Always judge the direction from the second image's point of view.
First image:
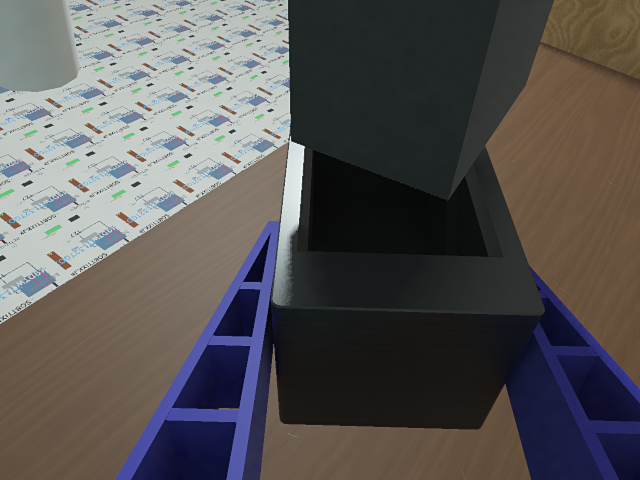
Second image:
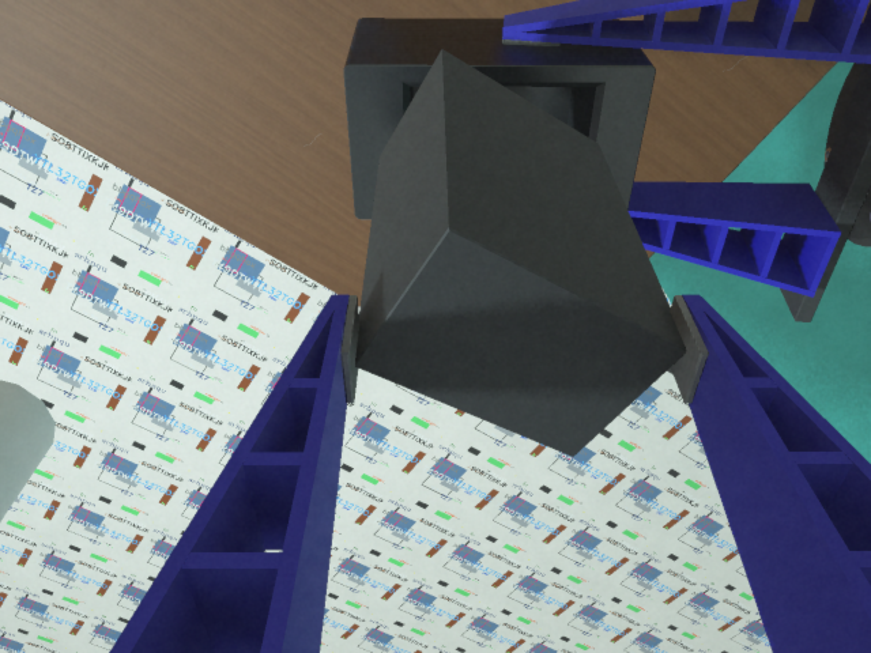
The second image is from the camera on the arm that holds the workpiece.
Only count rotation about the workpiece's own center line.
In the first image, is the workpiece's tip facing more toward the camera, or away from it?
Away
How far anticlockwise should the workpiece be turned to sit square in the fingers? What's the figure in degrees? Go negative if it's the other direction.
30
